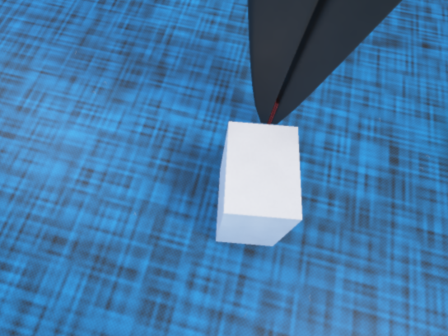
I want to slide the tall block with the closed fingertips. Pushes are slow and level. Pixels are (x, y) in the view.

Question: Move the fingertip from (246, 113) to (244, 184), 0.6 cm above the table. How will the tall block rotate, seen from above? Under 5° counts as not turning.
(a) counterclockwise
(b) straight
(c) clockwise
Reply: b
